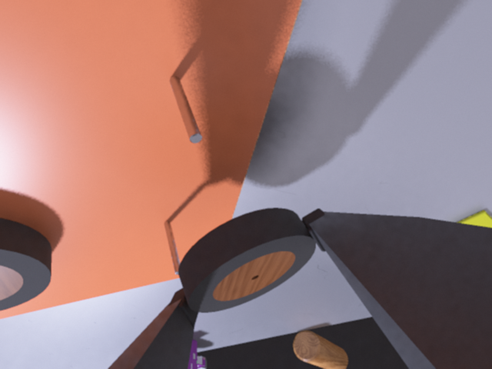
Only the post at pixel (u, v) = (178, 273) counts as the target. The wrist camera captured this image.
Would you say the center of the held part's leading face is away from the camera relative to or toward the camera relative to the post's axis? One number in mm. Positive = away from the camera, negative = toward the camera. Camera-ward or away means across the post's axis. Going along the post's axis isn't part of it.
-9.1
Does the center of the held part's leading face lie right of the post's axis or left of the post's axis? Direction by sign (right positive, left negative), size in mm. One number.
26.9
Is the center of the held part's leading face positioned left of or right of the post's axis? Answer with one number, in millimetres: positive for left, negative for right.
-26.9
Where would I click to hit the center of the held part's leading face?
(241, 248)
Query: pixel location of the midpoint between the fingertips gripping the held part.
(250, 260)
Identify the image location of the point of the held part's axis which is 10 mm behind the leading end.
(252, 270)
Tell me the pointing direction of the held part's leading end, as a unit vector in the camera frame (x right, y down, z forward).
[-0.41, -0.73, 0.55]
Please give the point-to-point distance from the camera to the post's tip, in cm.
13.6 cm
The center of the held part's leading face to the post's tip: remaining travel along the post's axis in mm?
2.7 mm
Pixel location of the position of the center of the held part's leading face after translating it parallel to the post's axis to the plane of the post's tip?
(239, 243)
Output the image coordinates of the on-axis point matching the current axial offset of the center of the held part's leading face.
(180, 279)
